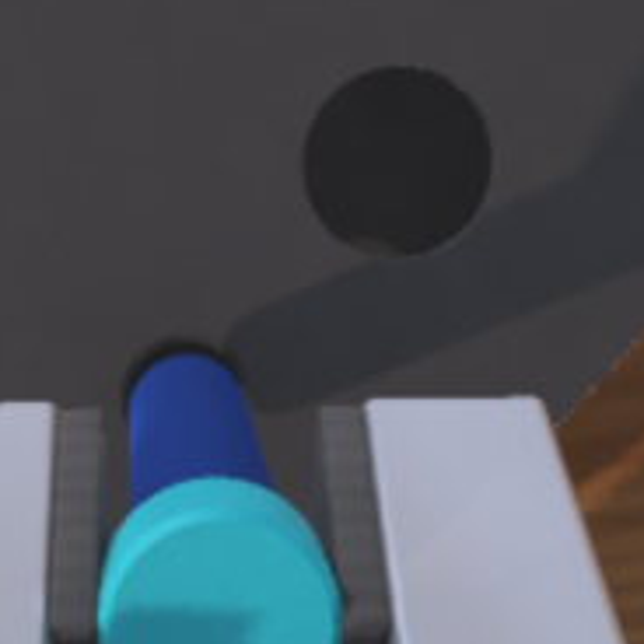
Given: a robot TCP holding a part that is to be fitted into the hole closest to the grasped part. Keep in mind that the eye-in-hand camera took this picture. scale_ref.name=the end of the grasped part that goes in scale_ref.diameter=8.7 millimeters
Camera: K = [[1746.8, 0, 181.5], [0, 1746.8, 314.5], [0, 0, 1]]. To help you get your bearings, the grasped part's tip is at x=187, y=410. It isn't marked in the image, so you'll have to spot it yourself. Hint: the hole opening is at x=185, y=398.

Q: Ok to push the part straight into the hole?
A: Yes. It's lined up and straight, so guide it straight in.
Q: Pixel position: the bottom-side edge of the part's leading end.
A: x=187, y=460
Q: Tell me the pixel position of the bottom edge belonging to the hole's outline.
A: x=185, y=453
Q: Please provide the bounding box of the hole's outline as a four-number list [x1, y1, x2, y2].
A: [129, 342, 241, 453]
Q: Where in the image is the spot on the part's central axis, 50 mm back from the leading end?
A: x=218, y=613
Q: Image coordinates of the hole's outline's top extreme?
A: x=185, y=342
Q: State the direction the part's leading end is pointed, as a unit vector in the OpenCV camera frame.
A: [-0.03, -0.14, 0.99]
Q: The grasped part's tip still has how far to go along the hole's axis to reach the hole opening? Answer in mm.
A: Hard to tell when looking along the axis: probably 0 to 13 mm. A look from the side would settle it.
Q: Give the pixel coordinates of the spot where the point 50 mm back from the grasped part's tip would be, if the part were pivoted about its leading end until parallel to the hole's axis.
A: x=219, y=607
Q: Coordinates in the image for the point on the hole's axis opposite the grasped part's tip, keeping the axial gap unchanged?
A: x=187, y=410
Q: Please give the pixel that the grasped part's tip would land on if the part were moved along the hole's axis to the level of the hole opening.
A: x=185, y=398
